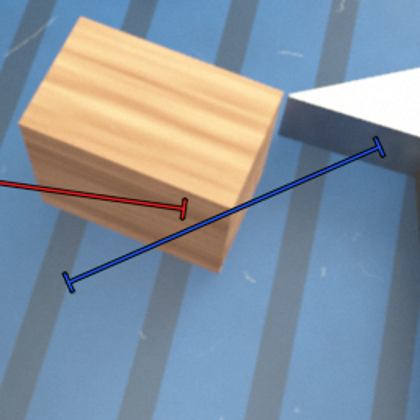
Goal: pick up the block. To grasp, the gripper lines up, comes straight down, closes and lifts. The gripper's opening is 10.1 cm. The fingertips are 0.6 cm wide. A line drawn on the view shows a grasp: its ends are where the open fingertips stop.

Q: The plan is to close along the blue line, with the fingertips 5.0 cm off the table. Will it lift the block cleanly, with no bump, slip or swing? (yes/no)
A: no
